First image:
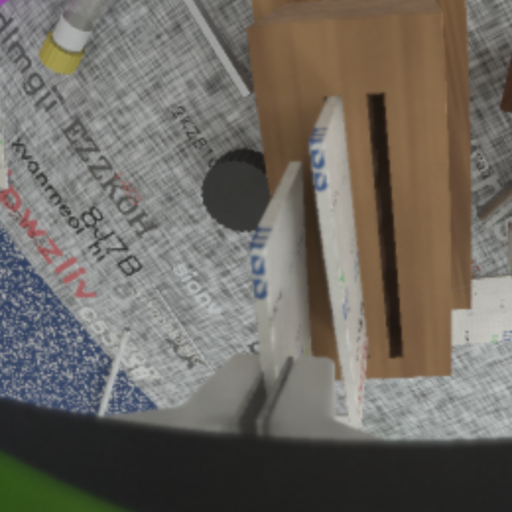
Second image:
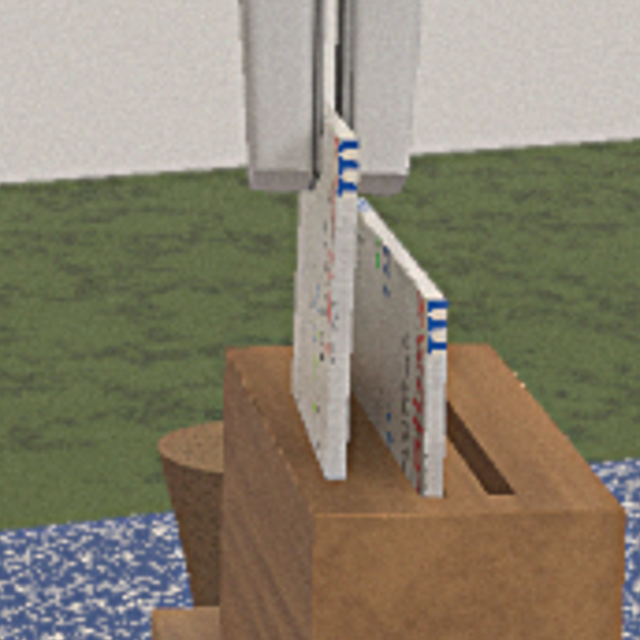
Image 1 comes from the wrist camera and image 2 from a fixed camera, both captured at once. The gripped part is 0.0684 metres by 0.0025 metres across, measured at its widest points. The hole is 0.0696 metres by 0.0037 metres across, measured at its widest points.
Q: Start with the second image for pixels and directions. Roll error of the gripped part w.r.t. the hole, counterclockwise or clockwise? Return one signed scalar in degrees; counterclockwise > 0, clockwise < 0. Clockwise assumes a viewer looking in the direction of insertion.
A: -4
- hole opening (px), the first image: x=387, y=242
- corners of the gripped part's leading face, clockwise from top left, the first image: x=290, y=163, x=302, y=163, x=315, y=405, x=306, y=404
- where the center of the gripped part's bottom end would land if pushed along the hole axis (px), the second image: x=316, y=454
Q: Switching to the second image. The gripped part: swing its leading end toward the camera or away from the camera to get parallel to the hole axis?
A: away
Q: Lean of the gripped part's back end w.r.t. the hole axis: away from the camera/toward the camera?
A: away
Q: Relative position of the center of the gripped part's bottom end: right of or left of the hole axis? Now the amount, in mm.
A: 18 mm left
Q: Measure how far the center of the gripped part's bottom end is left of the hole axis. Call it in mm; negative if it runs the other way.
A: 18
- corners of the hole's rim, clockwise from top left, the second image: x=399, y=369, x=424, y=368, x=516, y=494, x=488, y=495
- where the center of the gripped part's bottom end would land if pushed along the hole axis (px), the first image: x=305, y=291
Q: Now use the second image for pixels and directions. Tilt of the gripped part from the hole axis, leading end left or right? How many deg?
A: 1 deg left
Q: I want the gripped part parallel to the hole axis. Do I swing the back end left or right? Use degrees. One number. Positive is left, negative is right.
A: 1
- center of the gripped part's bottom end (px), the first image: x=303, y=298
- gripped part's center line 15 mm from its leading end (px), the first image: x=294, y=334
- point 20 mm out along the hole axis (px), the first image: x=385, y=293
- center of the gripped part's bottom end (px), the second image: x=316, y=433
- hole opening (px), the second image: x=454, y=428
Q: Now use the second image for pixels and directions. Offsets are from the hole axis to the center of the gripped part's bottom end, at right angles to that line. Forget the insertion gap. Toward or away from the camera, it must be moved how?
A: Away from the camera
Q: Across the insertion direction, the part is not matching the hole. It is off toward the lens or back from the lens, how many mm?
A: Toward the lens, 16 mm.
